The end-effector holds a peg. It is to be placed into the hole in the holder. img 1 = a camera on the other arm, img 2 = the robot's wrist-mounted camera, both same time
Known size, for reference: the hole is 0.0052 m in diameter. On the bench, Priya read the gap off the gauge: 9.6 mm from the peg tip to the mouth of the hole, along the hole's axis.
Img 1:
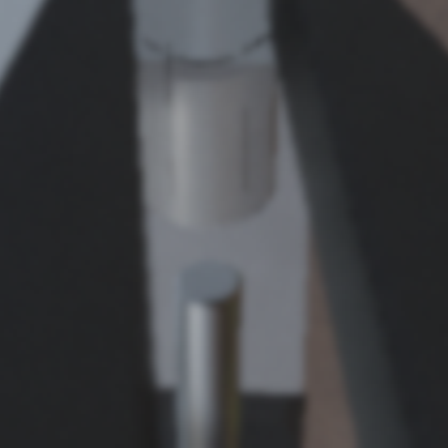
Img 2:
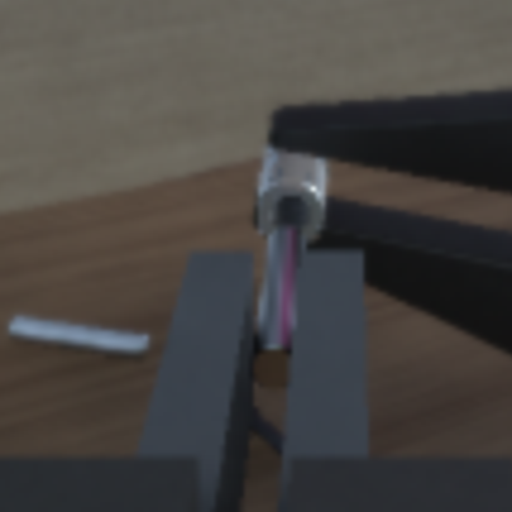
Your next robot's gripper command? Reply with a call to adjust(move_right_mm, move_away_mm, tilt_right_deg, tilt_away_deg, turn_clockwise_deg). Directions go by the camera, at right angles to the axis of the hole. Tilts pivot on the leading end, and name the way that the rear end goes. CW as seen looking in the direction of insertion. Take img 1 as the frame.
adjust(0.0, -0.1, 0, 0, 0)
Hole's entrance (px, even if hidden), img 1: [207, 187]
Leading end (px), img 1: [208, 280]
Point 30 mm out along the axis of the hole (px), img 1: [209, 442]
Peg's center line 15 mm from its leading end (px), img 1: [209, 403]
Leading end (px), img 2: [286, 245]
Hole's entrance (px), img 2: [290, 214]
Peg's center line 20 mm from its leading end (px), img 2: [278, 319]
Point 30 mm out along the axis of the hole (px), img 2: [279, 320]
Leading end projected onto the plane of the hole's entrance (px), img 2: [289, 214]
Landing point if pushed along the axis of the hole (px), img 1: [207, 186]
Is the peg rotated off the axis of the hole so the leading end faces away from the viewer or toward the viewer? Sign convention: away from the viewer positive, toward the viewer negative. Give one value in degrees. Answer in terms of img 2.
0
